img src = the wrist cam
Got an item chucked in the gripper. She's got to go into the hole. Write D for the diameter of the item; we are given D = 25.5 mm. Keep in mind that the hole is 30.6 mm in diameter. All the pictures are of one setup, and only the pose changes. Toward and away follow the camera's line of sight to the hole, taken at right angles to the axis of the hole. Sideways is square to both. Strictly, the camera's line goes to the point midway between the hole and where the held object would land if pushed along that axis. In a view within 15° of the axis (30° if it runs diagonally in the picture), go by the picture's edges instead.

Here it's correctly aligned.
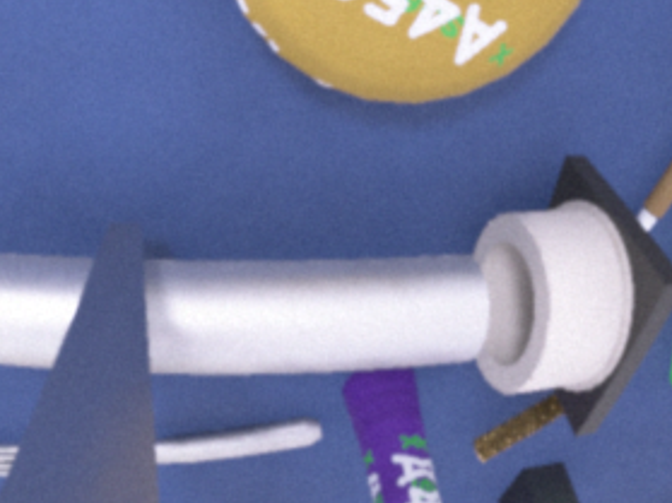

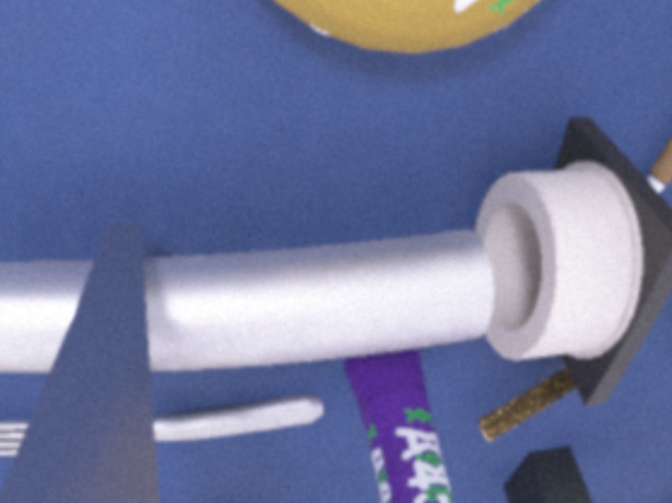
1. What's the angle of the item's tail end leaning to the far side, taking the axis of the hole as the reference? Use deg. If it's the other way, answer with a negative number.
2.3

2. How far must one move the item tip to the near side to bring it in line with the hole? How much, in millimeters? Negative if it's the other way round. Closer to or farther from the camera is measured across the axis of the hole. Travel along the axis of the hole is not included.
2.0

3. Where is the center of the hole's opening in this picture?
(509,266)

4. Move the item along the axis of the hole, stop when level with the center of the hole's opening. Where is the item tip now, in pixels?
(506,281)

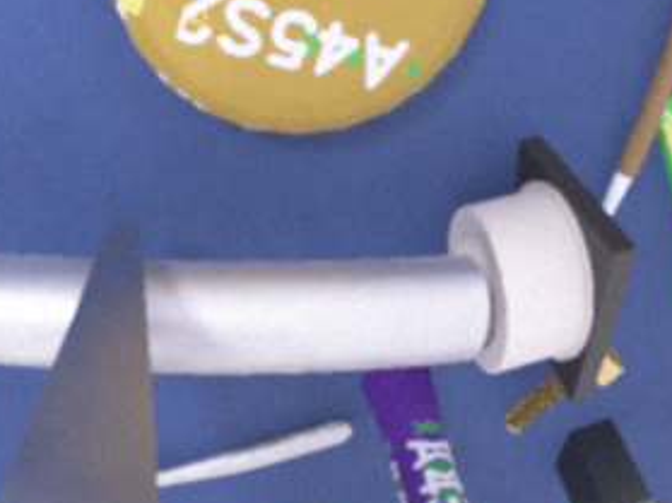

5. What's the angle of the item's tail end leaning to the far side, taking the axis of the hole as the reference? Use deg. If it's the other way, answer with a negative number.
-8.2

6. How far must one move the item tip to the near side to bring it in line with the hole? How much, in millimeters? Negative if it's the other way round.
-11.7

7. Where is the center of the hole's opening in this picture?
(475,290)

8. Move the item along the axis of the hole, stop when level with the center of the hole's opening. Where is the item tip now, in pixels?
(492,300)

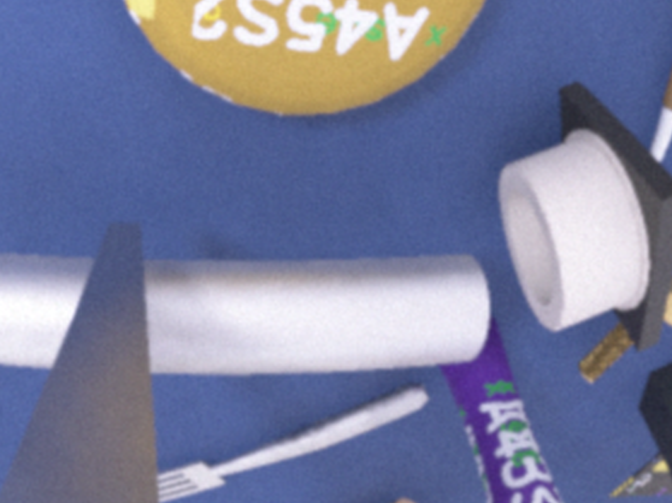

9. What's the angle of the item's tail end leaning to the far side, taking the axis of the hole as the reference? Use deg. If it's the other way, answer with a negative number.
-16.3

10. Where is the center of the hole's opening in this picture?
(529,248)

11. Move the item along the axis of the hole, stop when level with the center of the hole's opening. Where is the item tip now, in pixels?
(546,278)

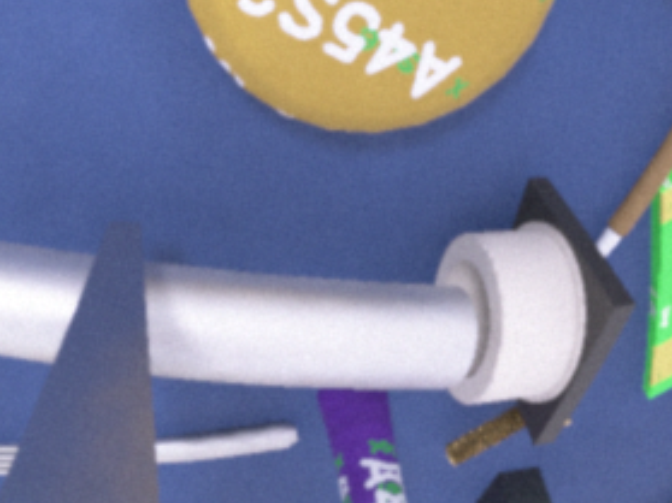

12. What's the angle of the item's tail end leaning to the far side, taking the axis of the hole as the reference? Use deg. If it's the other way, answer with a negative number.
-5.8

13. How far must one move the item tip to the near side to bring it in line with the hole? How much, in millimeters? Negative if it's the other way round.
-4.1

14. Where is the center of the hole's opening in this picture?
(463,319)

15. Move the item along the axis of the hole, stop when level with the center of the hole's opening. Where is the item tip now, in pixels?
(470,335)

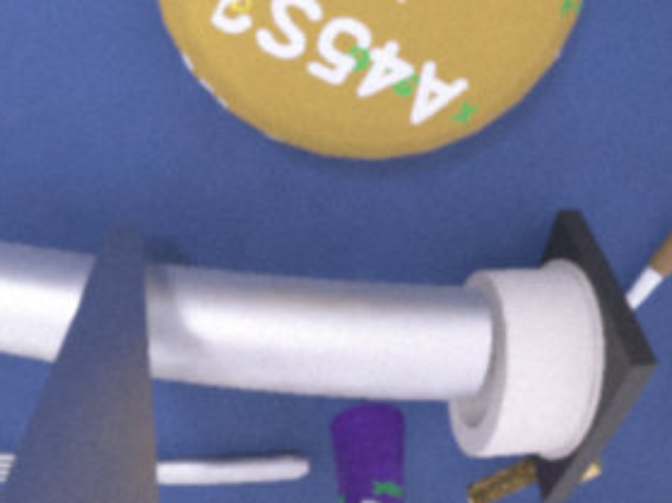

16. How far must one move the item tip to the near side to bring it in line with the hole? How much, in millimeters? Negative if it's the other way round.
-7.1

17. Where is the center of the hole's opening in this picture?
(474,363)

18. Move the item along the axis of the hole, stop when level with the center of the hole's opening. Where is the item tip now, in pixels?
(484,343)

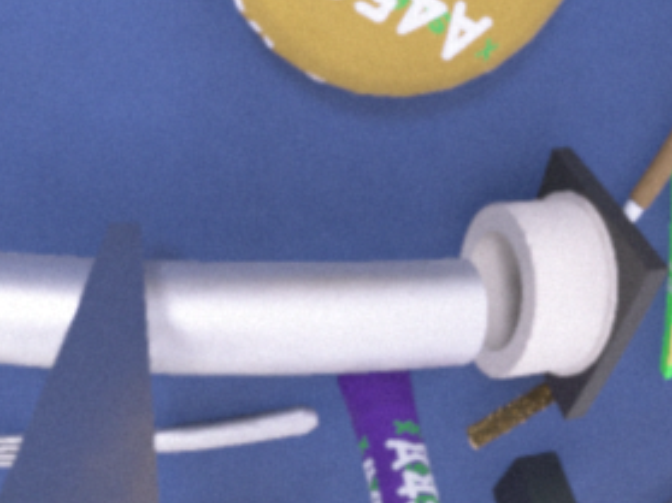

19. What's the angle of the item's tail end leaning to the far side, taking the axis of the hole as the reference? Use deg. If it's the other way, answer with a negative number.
-0.8

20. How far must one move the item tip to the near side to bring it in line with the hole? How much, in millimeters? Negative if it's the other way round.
-4.2

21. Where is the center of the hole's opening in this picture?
(493,291)

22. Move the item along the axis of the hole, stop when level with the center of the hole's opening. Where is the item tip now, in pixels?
(501,307)

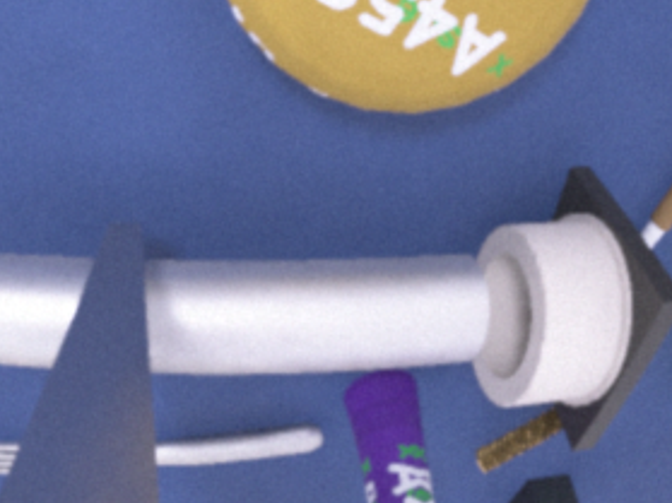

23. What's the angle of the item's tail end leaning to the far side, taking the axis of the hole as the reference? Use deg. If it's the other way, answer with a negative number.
-1.9

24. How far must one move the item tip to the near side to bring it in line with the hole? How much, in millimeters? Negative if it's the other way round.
0.7

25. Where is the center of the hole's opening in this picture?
(502,316)

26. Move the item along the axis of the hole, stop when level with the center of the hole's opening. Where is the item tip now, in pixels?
(501,305)
